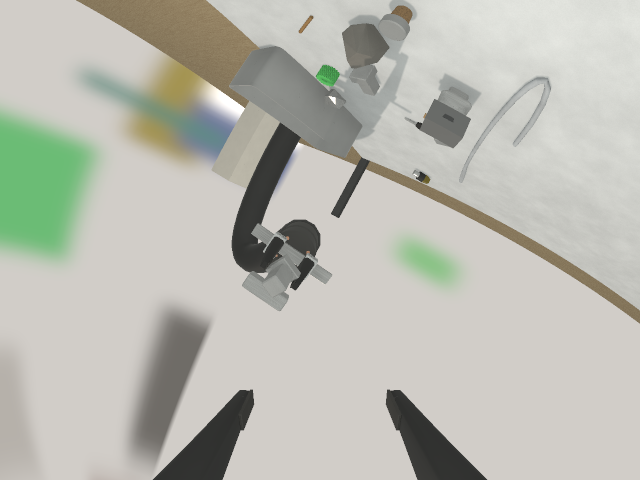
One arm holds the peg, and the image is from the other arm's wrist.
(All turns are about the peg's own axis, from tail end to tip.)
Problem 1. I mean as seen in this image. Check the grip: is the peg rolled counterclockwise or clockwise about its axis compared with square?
Clockwise
